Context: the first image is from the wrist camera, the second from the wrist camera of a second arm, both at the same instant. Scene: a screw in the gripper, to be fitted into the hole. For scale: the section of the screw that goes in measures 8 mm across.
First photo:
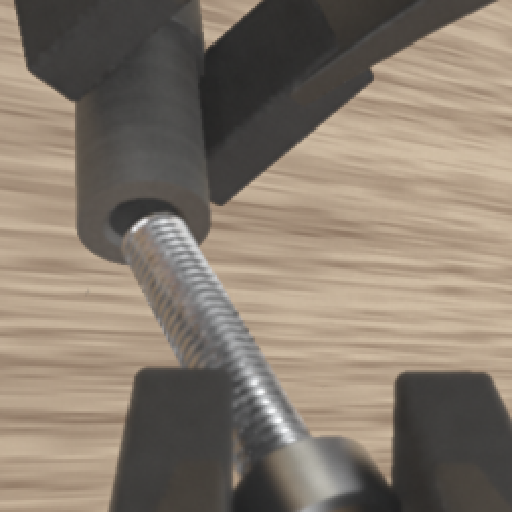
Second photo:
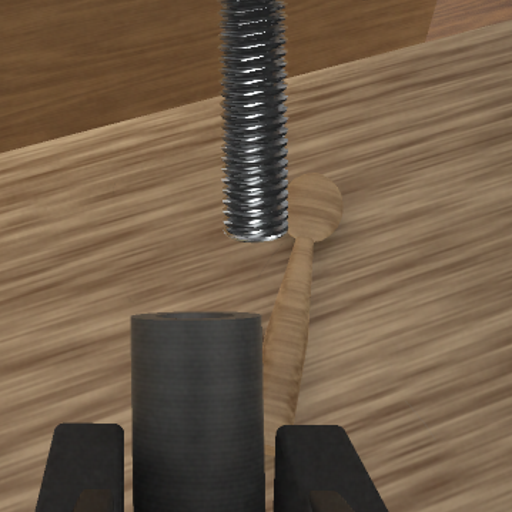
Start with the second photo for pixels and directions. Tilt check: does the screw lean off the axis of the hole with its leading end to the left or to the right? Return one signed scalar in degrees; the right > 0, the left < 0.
0.5
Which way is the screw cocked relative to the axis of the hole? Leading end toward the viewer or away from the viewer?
Away
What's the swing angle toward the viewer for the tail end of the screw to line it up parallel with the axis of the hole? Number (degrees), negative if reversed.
-20.7
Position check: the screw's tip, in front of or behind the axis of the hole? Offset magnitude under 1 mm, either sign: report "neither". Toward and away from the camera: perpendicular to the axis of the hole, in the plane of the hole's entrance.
In front
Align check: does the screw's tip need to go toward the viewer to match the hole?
No
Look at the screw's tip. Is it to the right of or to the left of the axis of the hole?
Right
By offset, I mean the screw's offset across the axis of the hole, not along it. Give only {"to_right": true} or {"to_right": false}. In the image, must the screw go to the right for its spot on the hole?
{"to_right": false}
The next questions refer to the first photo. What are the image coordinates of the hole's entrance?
[144, 224]
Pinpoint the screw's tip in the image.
[154, 240]
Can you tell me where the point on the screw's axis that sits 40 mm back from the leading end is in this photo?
[303, 508]
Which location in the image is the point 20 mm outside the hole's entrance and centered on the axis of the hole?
[152, 363]
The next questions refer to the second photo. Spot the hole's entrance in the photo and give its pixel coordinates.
[195, 315]
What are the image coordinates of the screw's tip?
[255, 232]
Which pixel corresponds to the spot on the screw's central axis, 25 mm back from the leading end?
[252, 21]
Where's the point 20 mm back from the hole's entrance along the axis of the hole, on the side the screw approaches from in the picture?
[193, 159]
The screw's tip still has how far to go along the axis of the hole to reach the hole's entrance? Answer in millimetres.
10.4 mm
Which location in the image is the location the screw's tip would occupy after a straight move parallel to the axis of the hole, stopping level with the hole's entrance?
[257, 318]
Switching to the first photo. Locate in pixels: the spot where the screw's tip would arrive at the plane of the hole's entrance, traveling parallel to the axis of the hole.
[150, 170]
